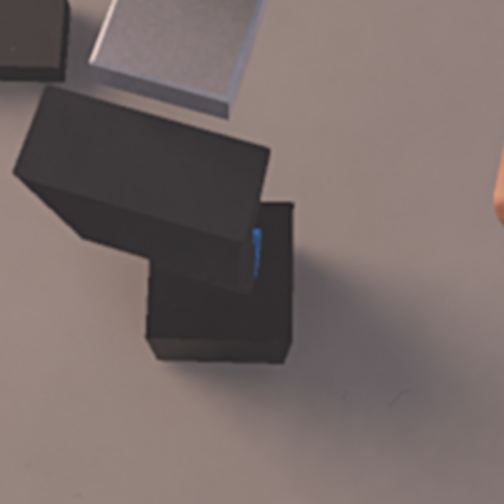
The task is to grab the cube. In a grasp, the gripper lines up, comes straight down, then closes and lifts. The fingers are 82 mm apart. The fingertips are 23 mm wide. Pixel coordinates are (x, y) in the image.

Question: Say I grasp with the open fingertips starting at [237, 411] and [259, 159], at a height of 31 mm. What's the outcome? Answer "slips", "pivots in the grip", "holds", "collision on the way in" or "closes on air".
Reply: holds
